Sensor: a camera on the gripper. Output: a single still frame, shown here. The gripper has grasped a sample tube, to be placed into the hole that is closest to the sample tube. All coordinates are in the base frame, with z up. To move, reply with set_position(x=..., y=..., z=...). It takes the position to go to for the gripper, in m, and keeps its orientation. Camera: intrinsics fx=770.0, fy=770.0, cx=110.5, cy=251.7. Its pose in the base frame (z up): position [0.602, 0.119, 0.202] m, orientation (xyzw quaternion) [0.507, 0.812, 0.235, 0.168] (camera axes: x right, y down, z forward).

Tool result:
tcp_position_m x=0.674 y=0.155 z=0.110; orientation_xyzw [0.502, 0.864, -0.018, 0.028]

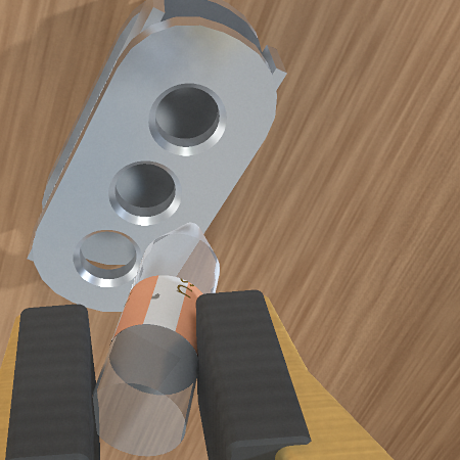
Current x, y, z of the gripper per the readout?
x=0.674 y=0.155 z=0.110
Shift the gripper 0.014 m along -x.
set_position(x=0.660, y=0.155, z=0.110)
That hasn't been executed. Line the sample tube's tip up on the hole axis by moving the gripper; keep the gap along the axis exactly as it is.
set_position(x=0.669, y=0.154, z=0.110)
